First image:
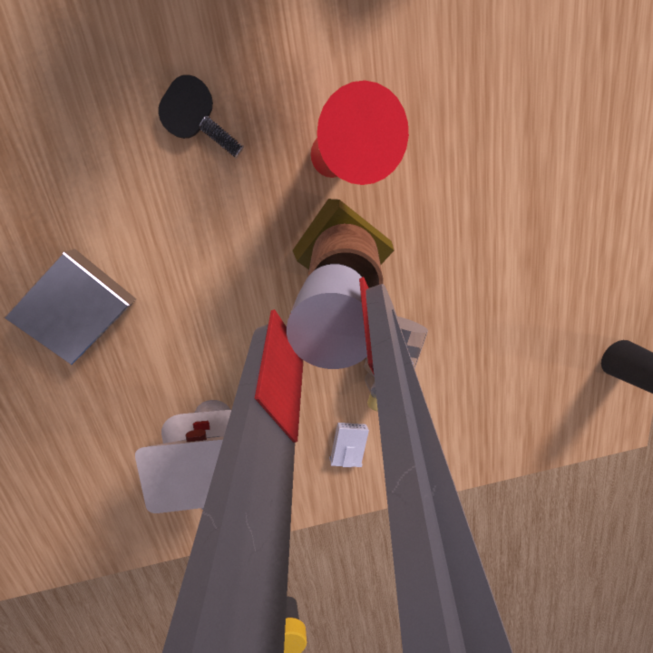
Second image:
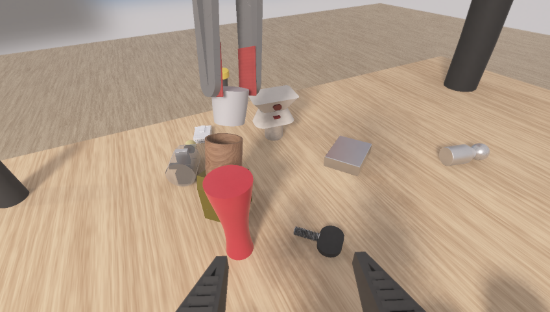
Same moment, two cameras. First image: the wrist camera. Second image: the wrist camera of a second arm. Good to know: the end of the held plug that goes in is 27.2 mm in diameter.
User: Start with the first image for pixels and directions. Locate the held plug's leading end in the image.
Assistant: [334, 294]

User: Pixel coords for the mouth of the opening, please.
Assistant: [345, 284]

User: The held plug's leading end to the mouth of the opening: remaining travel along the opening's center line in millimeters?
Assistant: 14 mm

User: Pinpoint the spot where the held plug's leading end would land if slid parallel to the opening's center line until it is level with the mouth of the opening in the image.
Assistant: [335, 277]

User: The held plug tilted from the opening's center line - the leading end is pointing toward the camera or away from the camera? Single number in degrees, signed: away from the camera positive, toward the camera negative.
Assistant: -0.1

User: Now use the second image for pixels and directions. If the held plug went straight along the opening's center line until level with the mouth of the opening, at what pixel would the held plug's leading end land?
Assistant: [229, 139]

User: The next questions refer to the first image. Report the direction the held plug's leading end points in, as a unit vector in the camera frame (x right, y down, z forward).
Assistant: [0.05, -0.55, 0.84]

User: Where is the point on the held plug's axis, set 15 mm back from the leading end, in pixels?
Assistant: [333, 314]

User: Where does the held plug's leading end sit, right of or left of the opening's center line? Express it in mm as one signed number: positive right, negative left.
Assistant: -4

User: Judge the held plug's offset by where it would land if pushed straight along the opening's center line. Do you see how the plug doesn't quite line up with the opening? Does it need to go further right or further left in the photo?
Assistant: It needs to go further right.

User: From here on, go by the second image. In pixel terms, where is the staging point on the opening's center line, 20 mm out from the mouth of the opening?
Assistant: [224, 114]

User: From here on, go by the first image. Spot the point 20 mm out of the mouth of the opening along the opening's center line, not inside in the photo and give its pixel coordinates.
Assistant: [345, 309]

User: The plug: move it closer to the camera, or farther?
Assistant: Farther

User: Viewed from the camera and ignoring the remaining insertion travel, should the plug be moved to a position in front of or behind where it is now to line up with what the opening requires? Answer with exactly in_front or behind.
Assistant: behind

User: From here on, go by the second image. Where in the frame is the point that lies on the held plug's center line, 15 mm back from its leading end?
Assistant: [229, 103]

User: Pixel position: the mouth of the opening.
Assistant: [224, 138]

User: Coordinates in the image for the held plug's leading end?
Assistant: [229, 122]

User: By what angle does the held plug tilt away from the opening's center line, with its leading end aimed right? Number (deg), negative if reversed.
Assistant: -0.8

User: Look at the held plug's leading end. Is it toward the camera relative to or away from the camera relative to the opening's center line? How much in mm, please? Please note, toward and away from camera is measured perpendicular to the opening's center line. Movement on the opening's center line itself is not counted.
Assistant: 2 mm toward

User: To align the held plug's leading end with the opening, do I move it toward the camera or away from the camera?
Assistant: Away

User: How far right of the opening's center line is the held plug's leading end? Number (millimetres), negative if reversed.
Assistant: 4

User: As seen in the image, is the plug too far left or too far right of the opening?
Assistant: Too far right
